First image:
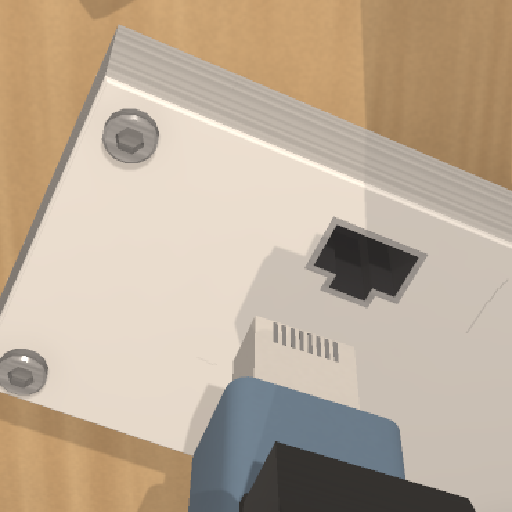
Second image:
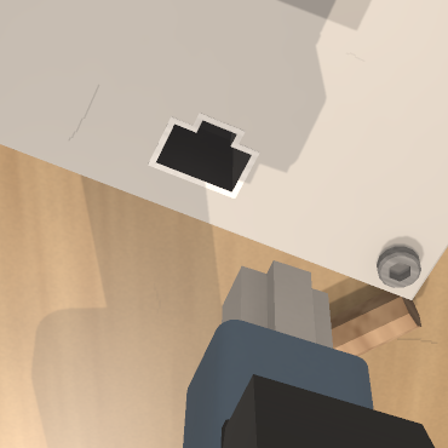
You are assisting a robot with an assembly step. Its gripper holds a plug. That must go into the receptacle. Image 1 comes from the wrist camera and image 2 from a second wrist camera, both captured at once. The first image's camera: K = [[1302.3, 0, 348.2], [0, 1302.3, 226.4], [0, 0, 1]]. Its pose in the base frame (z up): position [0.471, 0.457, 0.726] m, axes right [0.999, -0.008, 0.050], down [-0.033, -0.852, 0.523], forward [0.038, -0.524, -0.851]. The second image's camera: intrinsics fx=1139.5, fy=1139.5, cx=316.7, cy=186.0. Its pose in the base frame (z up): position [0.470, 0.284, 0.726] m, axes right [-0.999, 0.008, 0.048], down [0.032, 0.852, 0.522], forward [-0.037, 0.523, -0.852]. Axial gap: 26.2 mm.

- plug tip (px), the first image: (293, 352)
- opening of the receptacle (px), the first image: (366, 261)
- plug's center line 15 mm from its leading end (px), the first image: (295, 443)
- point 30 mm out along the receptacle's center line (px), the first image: (382, 410)
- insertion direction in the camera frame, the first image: [-0.05, -0.52, 0.85]
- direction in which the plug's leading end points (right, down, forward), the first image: [-0.05, -0.52, 0.85]
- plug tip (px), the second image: (275, 298)
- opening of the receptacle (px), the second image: (203, 158)
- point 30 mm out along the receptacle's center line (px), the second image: (194, 284)
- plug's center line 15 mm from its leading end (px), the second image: (277, 377)
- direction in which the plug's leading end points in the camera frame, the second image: [-0.05, -0.52, 0.85]
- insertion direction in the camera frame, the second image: [-0.05, -0.52, 0.85]
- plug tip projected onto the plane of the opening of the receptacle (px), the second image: (272, 189)
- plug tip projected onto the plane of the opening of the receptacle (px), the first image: (290, 227)

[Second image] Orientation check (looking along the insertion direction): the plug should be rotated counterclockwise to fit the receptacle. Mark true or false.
False

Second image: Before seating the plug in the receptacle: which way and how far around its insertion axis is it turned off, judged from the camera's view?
counterclockwise 3°

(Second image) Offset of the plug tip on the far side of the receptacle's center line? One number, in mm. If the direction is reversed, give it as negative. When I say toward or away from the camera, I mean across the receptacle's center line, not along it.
4.9

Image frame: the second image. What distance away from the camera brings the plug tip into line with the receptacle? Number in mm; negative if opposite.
-4.9

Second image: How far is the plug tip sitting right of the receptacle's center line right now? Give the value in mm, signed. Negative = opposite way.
9.9
